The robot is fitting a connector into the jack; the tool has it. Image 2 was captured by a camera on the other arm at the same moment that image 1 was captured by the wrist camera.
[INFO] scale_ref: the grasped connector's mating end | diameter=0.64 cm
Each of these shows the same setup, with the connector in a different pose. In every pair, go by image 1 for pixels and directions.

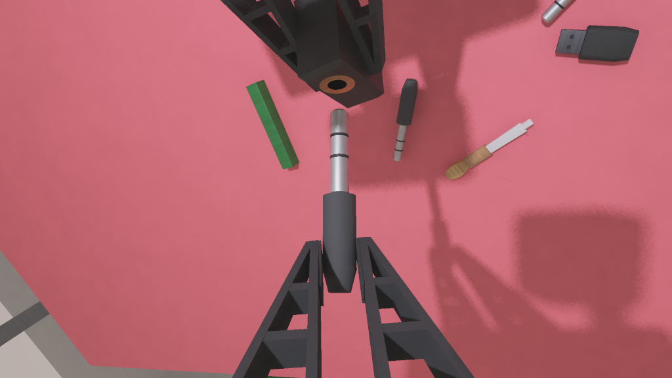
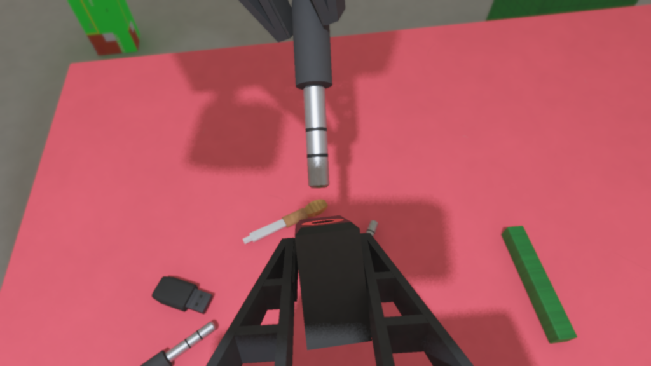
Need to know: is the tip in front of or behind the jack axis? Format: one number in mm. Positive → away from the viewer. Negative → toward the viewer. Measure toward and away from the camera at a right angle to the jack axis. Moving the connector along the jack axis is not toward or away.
0

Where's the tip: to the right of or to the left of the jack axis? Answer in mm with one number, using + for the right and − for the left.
0

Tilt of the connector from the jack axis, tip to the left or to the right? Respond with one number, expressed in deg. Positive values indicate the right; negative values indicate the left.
3.9

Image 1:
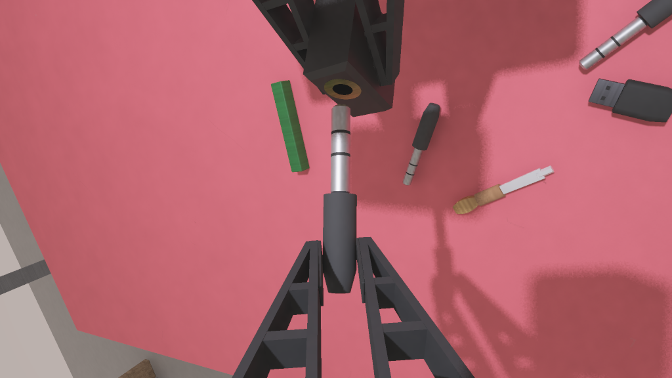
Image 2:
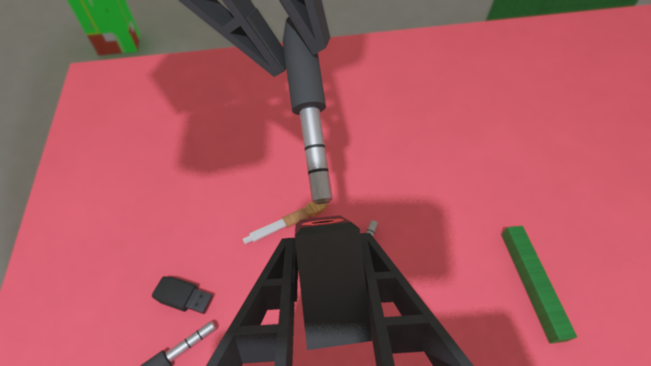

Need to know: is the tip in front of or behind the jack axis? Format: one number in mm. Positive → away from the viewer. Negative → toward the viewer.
1

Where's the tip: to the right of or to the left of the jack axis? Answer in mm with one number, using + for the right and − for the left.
0

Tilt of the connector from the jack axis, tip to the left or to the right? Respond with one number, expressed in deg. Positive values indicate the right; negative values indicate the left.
-7.0
